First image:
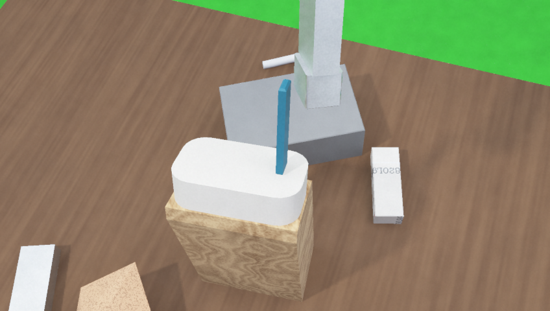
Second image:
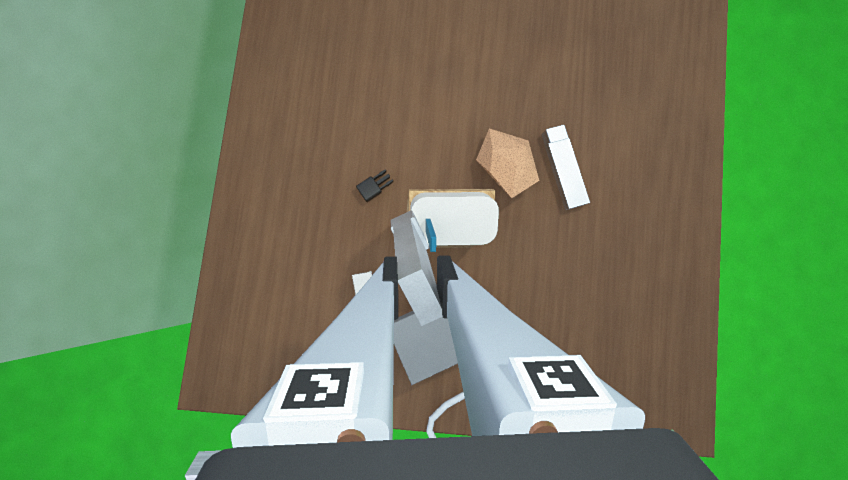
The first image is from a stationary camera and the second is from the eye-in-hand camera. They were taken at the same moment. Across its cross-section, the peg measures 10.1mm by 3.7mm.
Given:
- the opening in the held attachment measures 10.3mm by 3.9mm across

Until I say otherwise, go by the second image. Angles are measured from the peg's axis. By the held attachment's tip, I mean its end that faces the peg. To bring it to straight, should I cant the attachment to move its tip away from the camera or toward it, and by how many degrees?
Tip away from the camera, 3°
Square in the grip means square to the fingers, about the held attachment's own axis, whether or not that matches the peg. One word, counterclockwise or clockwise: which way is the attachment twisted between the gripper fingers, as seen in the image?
counterclockwise
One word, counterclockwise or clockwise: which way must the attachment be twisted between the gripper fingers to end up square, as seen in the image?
clockwise
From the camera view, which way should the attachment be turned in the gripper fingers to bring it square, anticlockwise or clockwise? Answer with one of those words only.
clockwise
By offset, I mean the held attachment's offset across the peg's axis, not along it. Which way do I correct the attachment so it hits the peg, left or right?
right
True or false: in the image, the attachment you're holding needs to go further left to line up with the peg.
False
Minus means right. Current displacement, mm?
14 mm
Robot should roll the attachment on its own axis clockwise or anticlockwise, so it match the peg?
clockwise
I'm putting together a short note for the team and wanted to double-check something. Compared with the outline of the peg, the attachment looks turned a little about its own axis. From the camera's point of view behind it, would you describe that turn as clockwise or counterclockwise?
Counterclockwise
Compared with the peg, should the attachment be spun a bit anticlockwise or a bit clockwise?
clockwise
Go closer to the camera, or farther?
Farther.
